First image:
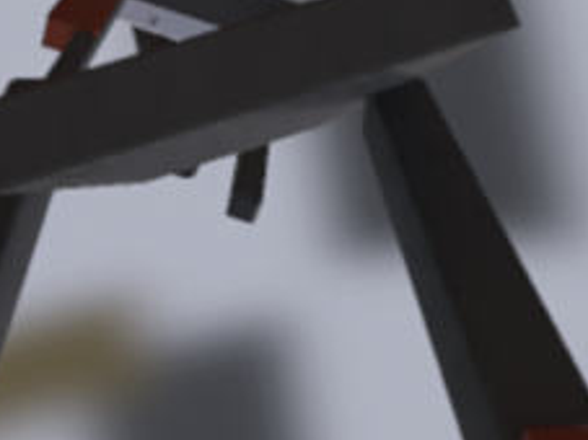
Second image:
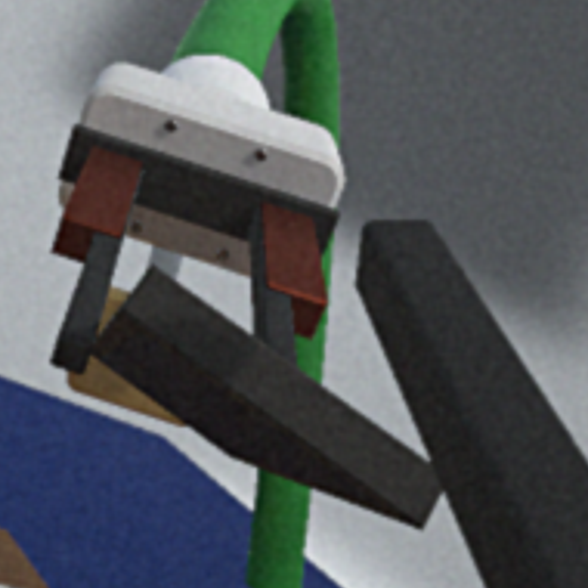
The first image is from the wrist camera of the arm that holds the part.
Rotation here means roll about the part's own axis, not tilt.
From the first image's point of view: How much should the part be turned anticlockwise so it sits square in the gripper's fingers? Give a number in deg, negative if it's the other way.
-17
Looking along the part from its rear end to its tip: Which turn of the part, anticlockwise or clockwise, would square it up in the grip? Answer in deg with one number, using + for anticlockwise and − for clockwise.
-17
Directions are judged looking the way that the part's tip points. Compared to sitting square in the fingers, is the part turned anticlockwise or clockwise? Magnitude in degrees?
anticlockwise, 17 degrees
